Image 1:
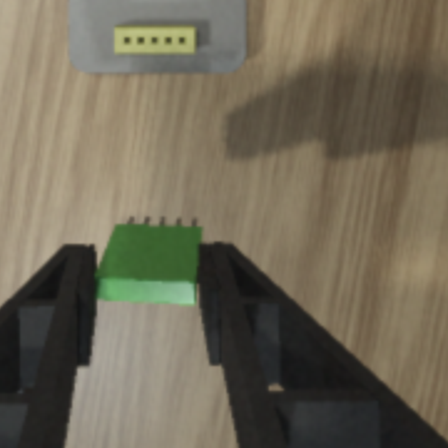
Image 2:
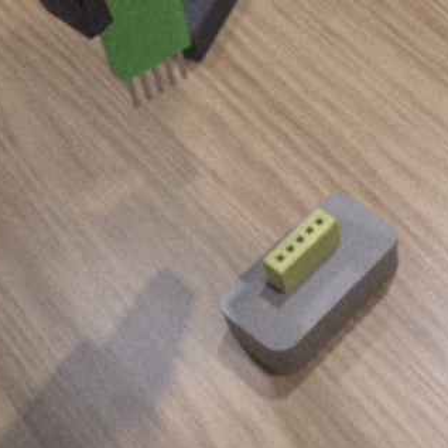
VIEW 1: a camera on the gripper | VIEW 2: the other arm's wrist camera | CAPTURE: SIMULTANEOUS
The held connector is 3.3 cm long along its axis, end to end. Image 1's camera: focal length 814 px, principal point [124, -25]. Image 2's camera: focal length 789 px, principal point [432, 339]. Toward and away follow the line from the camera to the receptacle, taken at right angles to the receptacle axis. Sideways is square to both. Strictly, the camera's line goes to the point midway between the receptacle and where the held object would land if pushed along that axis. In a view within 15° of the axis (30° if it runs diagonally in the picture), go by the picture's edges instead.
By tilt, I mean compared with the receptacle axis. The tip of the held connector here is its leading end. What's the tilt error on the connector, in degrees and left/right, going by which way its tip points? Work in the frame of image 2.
4.5° left
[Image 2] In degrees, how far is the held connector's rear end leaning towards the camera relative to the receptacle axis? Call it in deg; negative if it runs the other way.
-8.2
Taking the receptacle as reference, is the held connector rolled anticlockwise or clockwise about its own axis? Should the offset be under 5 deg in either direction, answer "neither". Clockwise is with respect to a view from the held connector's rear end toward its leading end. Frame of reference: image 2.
neither
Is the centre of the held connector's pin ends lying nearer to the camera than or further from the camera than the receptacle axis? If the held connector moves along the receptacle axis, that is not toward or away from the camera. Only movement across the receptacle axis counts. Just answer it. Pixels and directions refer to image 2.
Further
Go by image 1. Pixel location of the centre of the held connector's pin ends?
[163, 219]
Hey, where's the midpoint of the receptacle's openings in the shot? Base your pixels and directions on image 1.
[155, 40]
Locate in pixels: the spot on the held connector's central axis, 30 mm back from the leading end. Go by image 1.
[146, 282]
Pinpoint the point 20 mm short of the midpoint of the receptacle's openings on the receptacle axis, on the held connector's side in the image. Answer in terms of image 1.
[157, 48]
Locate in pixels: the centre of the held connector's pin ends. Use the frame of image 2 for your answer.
[161, 92]
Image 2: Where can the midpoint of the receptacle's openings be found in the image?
[299, 239]
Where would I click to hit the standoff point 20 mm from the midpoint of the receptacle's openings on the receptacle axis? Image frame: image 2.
[287, 188]
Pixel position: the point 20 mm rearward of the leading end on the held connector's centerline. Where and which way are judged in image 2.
[138, 10]
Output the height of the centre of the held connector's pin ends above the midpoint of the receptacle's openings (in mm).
26 mm
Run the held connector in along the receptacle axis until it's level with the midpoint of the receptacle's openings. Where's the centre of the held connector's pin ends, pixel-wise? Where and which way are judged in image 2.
[191, 167]
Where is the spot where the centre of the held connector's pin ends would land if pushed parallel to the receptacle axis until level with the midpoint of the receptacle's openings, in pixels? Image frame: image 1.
[159, 186]
